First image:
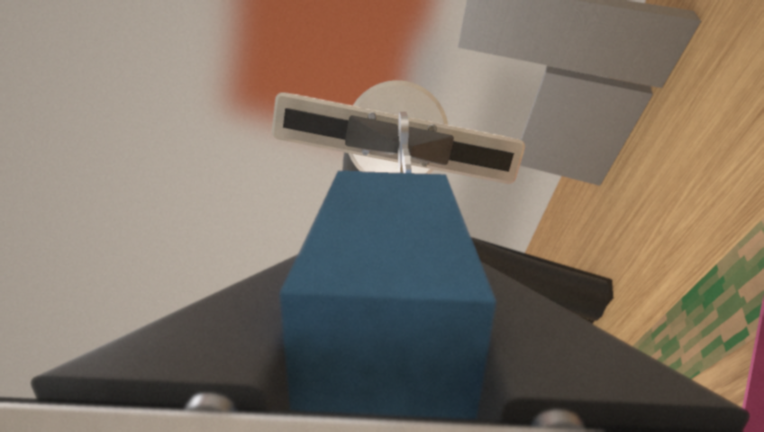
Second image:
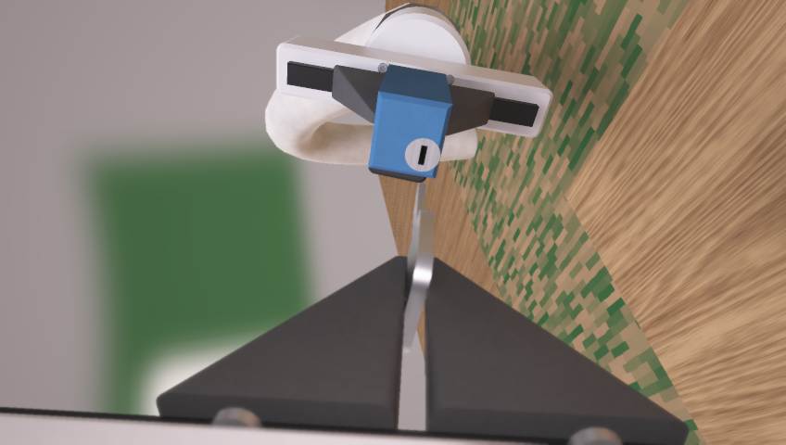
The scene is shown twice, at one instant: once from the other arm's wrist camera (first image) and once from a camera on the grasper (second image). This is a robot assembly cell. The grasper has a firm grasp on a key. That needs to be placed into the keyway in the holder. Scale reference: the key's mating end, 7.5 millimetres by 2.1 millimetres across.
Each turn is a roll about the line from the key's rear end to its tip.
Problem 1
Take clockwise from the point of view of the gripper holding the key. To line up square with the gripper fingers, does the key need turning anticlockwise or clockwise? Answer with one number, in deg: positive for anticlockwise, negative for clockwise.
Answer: +11

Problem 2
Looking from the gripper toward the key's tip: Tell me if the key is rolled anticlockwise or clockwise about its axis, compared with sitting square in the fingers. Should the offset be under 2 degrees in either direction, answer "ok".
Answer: clockwise

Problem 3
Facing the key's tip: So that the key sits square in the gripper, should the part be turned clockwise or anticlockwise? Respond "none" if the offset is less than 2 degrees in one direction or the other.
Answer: clockwise

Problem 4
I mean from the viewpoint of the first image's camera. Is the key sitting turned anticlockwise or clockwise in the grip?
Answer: anticlockwise
